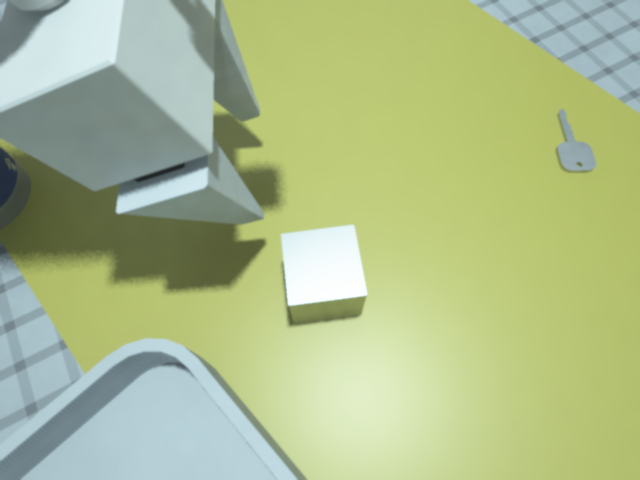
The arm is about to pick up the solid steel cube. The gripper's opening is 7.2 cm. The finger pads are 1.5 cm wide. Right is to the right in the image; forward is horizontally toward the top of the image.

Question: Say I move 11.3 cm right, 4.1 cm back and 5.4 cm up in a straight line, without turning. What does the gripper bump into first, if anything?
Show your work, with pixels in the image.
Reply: Path of the gripper's tip: (252, 165) to (467, 172)
Height above the table: 3.2 cm to 8.6 cm
Nothing is in the way.
Answer: Nothing
